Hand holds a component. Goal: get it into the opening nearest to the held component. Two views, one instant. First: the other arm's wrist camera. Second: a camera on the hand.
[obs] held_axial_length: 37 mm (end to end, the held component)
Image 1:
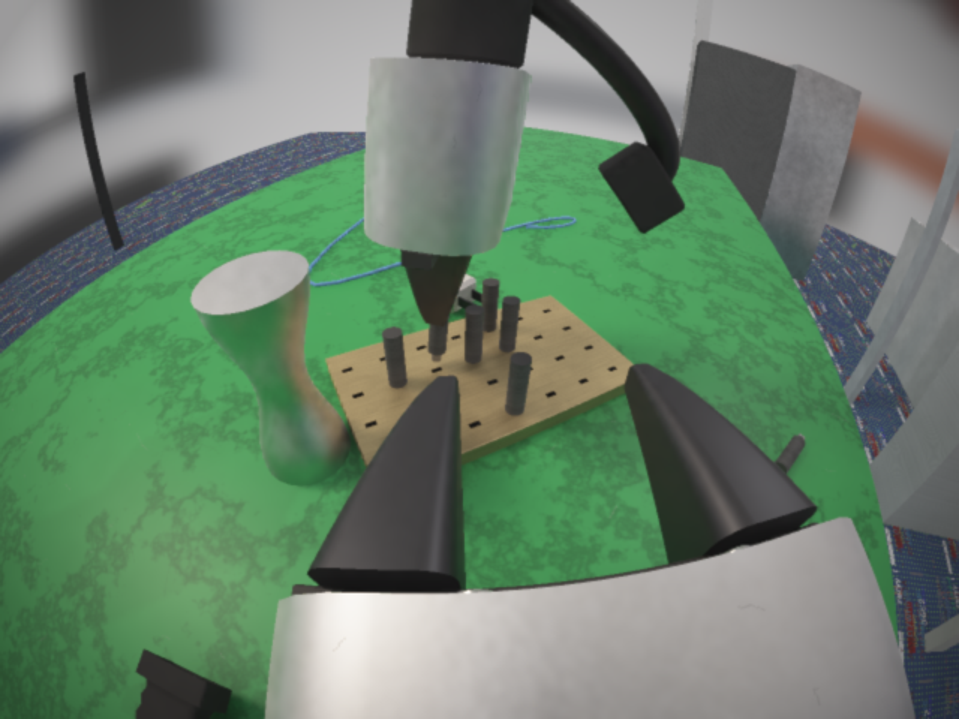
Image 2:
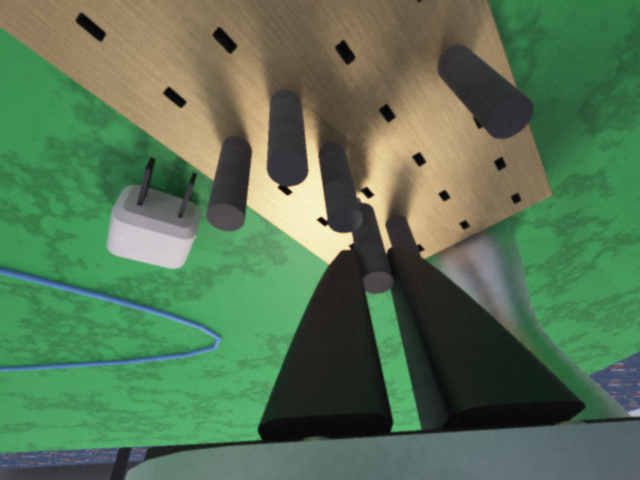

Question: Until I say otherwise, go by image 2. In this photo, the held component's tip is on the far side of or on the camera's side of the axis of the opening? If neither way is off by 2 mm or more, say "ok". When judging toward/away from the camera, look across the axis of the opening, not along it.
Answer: ok
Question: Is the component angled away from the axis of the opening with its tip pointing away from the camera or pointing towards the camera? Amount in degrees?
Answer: 5 degrees away
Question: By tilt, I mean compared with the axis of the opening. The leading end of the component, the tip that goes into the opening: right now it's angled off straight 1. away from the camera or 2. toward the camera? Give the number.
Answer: 1
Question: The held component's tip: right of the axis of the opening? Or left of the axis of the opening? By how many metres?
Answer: 0.0038 m left
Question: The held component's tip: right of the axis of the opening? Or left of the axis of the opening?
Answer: Left
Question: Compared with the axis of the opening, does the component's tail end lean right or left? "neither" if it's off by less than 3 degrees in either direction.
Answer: neither
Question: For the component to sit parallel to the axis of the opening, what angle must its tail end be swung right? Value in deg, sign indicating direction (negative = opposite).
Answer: 1
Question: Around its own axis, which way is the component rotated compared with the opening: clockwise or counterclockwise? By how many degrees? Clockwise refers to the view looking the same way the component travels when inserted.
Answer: 12 degrees clockwise
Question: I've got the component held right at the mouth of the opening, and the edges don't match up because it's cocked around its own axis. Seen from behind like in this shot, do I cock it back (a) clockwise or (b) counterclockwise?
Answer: b
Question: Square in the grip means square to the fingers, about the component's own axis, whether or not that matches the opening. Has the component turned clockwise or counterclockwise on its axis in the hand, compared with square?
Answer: Counterclockwise
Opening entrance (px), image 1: [436, 370]
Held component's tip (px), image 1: [436, 360]
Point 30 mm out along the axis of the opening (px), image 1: [434, 321]
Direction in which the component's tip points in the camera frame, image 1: [-0.12, 0.78, 0.62]
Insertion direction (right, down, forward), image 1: [-0.04, 0.77, 0.64]
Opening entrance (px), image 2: [367, 192]
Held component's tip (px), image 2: [358, 201]
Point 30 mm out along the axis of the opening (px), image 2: [386, 257]
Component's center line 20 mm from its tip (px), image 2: [367, 239]
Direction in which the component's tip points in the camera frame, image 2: [-0.04, -0.68, 0.73]
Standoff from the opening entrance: 0.0030 m
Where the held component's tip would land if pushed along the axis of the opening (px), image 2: [357, 196]
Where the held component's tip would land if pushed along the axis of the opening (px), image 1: [436, 365]
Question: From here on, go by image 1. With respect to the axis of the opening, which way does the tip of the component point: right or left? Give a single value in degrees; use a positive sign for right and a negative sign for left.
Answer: -5
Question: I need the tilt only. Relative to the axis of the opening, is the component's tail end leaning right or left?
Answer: Right
